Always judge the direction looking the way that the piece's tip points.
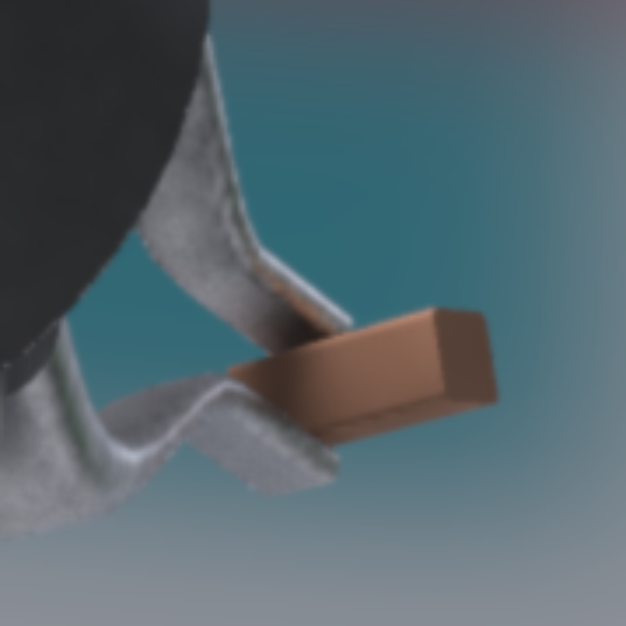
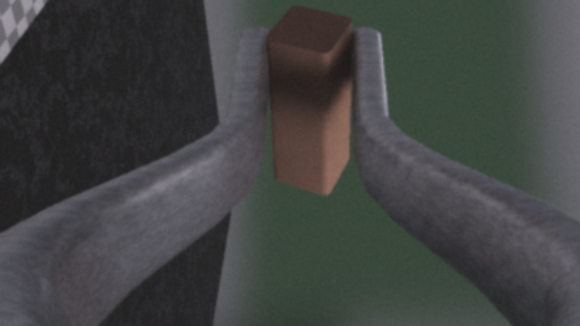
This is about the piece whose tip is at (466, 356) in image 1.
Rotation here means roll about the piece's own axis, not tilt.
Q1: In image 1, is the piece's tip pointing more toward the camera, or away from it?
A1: toward
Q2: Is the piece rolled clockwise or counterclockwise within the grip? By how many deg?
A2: clockwise, 23°
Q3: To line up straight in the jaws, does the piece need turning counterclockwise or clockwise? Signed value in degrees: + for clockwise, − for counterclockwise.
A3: -23
